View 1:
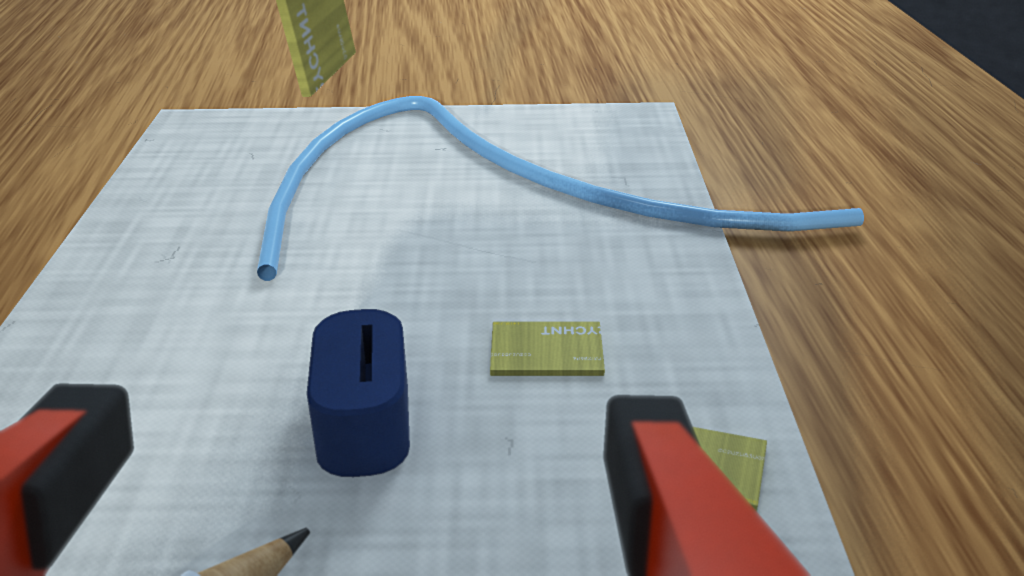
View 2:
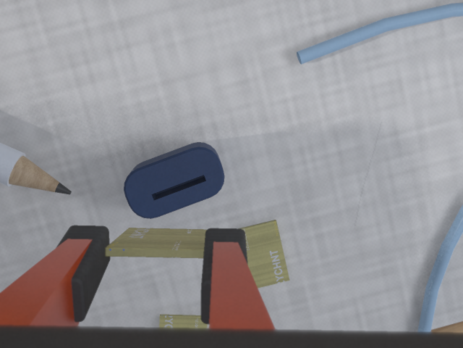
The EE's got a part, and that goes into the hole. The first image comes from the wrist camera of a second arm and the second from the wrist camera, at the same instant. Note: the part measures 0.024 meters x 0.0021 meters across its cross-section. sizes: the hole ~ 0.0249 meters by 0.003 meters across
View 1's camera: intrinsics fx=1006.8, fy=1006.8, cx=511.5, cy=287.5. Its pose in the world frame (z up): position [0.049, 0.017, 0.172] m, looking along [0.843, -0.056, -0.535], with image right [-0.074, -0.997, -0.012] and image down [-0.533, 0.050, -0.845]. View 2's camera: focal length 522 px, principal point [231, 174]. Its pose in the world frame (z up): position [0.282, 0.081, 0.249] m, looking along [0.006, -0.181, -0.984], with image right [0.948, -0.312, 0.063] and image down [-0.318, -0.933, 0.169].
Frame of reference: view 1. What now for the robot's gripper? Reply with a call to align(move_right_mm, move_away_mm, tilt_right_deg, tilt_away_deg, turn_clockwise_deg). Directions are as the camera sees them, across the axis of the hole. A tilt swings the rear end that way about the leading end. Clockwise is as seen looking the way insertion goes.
align(1.2, -0.1, 7, 0, -22)
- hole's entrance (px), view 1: [366, 352]
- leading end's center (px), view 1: [330, 74]
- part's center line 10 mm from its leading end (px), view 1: [319, 29]
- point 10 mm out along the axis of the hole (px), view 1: [362, 319]
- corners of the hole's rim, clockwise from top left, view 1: [361, 325], [372, 324], [371, 381], [359, 382]
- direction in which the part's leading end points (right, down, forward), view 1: [0.14, 0.83, 0.54]
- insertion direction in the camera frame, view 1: [0.01, 0.84, 0.53]
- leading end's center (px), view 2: [168, 231]
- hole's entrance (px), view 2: [178, 187]
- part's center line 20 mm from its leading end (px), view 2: [160, 244]
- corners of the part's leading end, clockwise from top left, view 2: [129, 227], [208, 229], [208, 236], [129, 234]
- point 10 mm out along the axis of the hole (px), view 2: [178, 192]
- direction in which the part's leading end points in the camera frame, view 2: [-0.01, -0.05, 1.00]
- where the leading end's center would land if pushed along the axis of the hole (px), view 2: [177, 185]
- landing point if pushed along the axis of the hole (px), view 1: [361, 352]
